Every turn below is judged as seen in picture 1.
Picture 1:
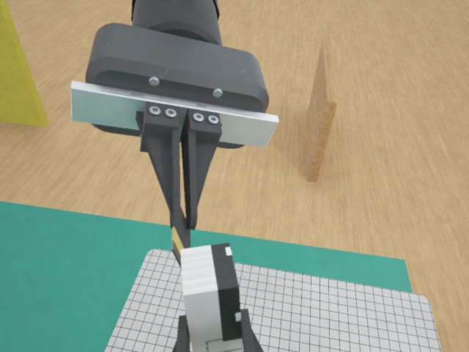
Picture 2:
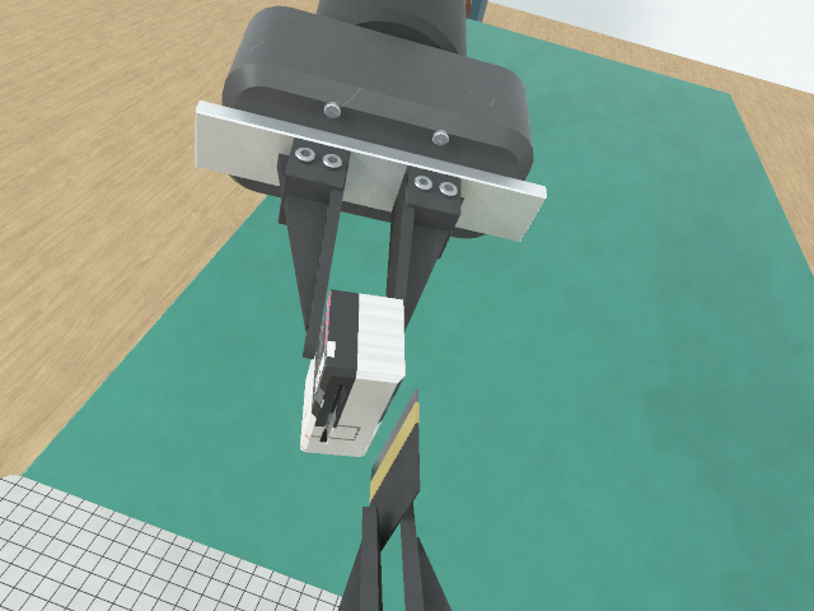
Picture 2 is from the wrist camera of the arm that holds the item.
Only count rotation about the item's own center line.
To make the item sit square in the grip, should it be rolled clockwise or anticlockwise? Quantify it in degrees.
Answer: 24.7° clockwise

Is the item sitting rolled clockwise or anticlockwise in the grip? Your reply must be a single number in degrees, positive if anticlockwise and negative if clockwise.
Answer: 24.7

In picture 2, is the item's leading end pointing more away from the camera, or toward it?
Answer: away
